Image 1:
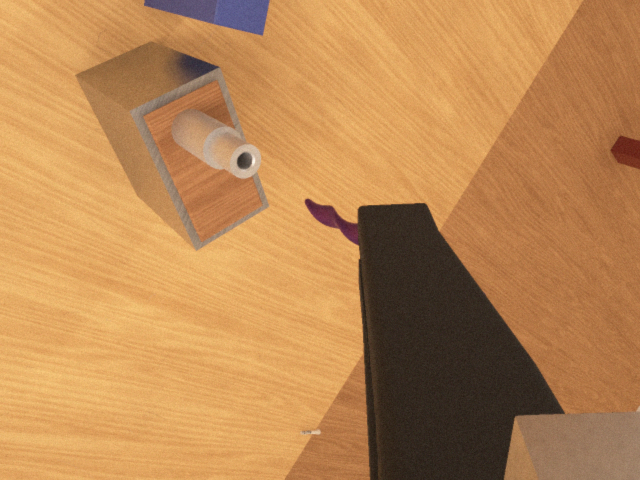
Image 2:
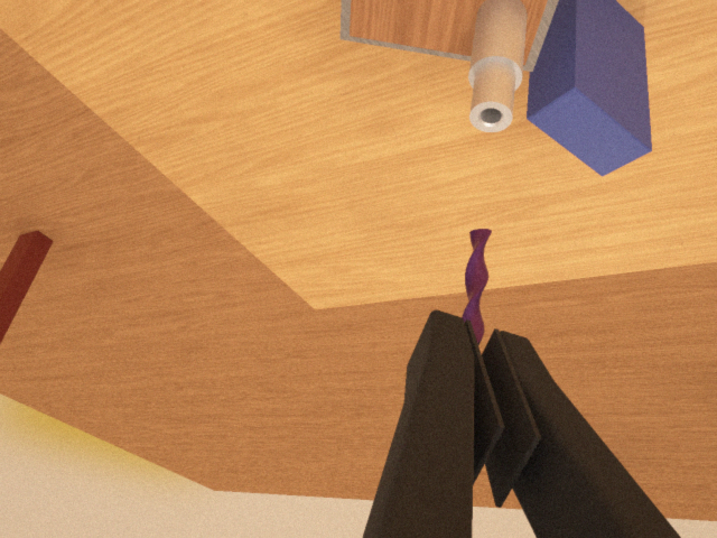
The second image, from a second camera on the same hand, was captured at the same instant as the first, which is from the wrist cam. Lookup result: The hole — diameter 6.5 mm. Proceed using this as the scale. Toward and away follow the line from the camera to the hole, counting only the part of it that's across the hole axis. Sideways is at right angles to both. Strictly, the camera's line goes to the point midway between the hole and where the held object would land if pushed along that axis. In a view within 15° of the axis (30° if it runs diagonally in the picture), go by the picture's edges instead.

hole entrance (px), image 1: (245, 161)
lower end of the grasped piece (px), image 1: (310, 204)
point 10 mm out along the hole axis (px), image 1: (259, 169)
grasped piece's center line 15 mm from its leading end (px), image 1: (339, 222)
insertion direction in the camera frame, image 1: [-0.58, -0.39, 0.72]
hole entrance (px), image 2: (490, 117)
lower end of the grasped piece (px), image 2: (480, 231)
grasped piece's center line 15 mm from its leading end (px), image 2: (476, 278)
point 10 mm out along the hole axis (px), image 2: (488, 141)
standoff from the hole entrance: 45 mm
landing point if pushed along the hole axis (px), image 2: (493, 113)
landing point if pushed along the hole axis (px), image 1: (241, 163)
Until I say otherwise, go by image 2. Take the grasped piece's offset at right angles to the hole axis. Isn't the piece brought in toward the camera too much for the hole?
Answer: Yes
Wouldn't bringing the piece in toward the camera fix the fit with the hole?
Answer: No
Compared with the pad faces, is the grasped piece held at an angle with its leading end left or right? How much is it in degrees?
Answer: 1° left
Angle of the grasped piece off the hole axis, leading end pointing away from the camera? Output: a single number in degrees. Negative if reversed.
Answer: 0
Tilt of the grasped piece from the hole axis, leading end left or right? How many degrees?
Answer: 1° left
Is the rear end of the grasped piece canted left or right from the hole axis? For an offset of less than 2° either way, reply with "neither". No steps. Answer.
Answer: neither
